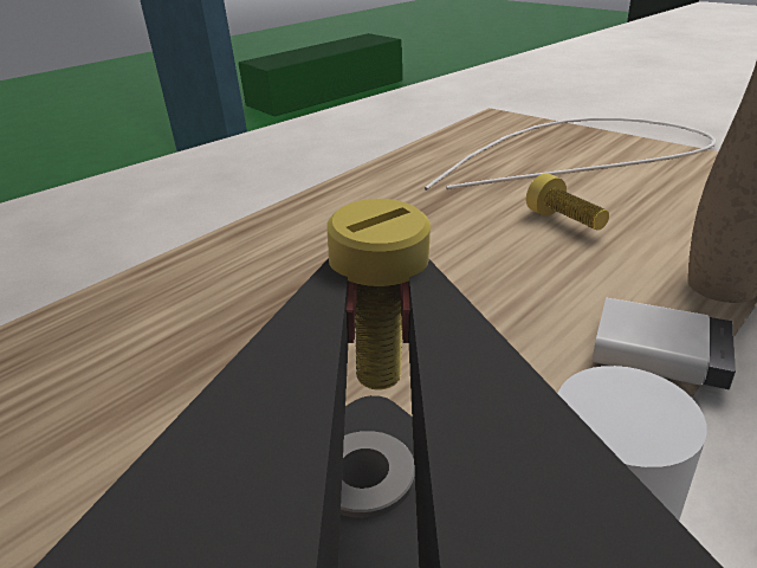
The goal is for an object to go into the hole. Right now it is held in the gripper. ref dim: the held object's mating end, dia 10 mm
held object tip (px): (378, 375)
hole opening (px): (363, 467)
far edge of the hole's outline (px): (362, 448)
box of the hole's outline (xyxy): [338, 448, 389, 488]
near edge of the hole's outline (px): (365, 488)
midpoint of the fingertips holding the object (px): (378, 270)
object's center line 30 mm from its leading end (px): (378, 258)
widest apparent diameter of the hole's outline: 51 px
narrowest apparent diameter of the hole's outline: 40 px
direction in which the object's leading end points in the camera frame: [0.00, 0.82, 0.57]
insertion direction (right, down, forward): [0.06, 0.84, 0.54]
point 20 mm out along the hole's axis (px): (357, 401)
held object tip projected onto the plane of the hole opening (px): (383, 439)
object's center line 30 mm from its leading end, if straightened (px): (369, 256)
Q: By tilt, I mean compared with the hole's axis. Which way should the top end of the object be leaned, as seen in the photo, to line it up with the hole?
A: Left
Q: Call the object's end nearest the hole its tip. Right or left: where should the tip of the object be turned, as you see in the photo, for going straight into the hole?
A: right
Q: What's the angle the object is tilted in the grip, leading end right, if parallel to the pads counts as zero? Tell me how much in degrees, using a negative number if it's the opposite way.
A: 0
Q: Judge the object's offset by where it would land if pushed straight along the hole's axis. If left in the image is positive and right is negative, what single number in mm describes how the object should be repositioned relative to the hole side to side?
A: +5.1 mm
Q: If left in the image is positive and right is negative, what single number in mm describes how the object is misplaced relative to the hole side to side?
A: -5.1 mm
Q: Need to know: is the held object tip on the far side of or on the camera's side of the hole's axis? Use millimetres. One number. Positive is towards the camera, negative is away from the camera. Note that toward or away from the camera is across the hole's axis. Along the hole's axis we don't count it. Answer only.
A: -7.8
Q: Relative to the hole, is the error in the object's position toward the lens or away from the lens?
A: Away from the lens
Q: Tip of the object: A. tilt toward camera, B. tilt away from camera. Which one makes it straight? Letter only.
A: A
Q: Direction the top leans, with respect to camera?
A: Toward the camera.
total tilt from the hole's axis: 4°
